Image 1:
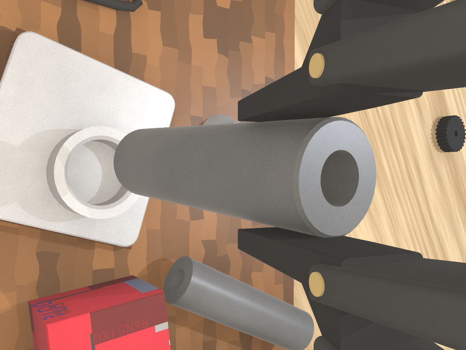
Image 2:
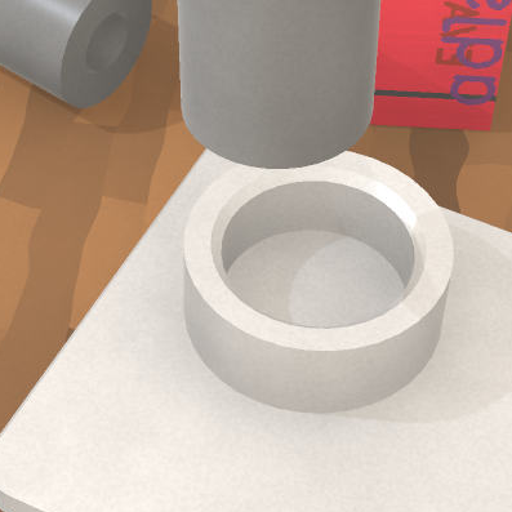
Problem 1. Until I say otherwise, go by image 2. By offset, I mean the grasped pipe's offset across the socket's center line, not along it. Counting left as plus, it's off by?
8.4 mm

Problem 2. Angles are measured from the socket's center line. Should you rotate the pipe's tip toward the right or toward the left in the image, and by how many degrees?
Toward the left, 2°

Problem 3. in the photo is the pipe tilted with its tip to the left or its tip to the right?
right

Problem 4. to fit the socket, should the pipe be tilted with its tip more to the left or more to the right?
left

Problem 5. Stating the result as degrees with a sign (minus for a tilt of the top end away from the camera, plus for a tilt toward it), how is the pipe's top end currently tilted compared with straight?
-4°

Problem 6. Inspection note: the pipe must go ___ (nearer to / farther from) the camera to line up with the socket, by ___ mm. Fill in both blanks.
Farther from, 3.8 mm

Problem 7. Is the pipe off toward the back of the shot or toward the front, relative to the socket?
Toward the front
